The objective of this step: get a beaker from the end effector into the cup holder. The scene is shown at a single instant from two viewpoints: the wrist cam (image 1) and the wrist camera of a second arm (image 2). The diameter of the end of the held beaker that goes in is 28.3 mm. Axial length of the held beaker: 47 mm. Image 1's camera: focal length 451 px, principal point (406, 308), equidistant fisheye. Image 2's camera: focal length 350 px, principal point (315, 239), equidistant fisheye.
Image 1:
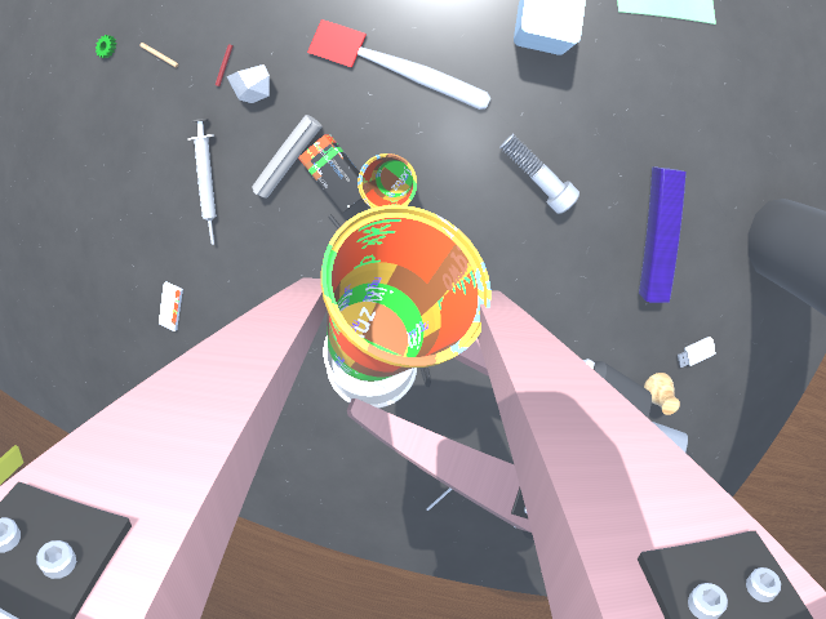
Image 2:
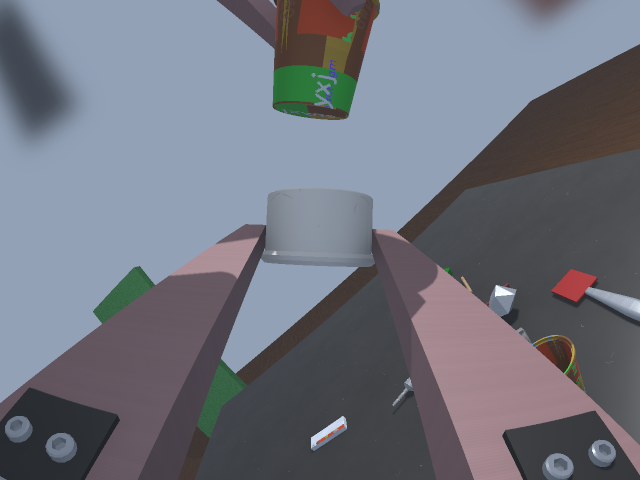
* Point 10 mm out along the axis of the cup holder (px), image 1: (368, 342)
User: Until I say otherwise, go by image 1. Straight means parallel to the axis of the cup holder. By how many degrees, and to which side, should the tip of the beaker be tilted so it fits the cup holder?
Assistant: 14° to the right
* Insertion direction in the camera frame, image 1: [-0.04, 0.36, 0.93]
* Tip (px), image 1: (369, 339)
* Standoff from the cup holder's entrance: 31.8 mm
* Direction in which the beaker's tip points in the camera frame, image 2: [-0.13, 0.97, 0.18]
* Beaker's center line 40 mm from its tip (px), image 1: (402, 291)
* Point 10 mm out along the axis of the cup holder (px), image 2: (321, 170)
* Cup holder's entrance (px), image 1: (369, 349)
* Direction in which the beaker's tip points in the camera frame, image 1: [-0.28, 0.36, 0.89]
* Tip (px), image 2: (310, 112)
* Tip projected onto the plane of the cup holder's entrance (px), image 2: (306, 195)
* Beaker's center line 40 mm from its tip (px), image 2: (324, 16)
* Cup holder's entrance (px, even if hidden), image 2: (320, 197)
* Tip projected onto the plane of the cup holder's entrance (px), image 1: (372, 363)
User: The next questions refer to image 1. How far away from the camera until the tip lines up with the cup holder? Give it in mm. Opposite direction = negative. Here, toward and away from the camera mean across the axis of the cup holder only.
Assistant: 5.8
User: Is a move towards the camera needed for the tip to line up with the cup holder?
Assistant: No
